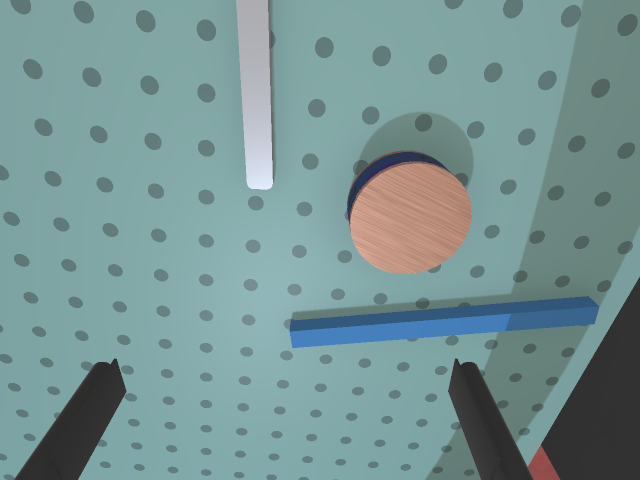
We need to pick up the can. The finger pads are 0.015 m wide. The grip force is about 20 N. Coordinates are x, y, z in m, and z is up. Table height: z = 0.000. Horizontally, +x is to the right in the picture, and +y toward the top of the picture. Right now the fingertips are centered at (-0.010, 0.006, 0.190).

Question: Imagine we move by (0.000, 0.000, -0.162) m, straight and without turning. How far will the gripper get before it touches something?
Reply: About 0.156 m
